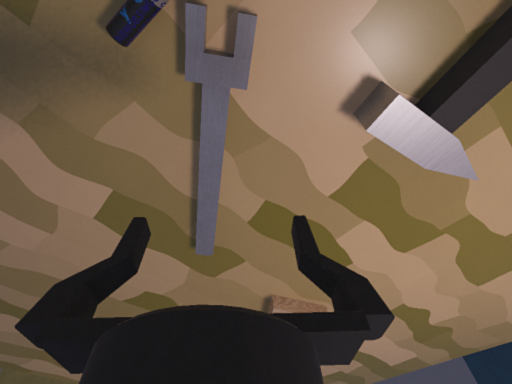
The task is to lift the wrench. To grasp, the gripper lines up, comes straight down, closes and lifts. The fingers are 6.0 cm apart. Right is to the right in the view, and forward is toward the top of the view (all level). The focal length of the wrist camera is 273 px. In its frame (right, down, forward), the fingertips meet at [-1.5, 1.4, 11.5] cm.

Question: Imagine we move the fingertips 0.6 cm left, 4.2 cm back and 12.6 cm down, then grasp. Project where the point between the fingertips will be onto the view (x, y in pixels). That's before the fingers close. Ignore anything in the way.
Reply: [227, 154]

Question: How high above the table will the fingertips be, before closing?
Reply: 0.6 cm

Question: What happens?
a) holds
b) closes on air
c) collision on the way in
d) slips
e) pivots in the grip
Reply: a

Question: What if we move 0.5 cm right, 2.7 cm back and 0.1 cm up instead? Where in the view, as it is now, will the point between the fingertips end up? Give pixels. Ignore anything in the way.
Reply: [236, 265]

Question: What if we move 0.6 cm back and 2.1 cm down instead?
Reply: [224, 202]
